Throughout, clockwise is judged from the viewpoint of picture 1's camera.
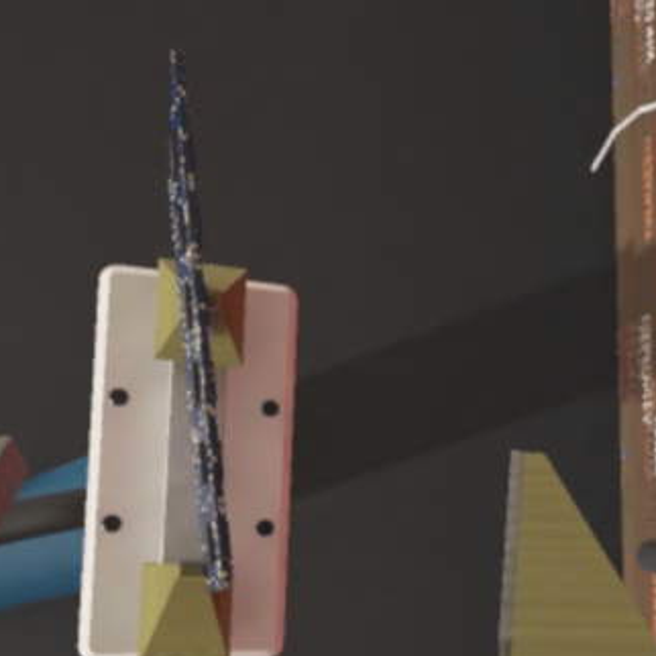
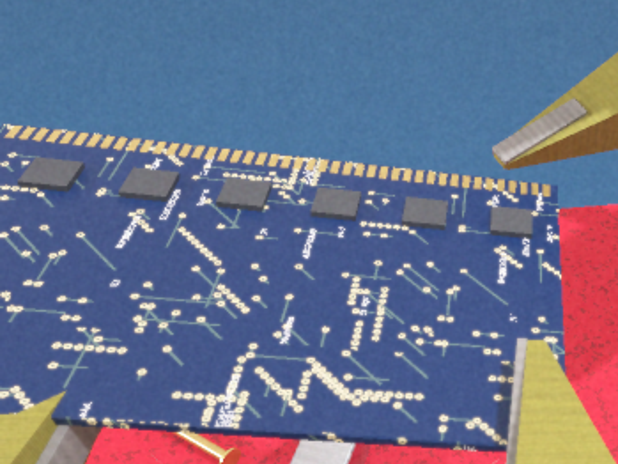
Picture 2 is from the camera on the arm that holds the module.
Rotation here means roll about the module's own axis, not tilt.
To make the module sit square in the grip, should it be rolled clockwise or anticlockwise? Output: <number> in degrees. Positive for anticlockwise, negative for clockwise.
-7
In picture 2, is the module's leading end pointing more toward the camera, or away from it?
away
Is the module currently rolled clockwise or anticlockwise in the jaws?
anticlockwise
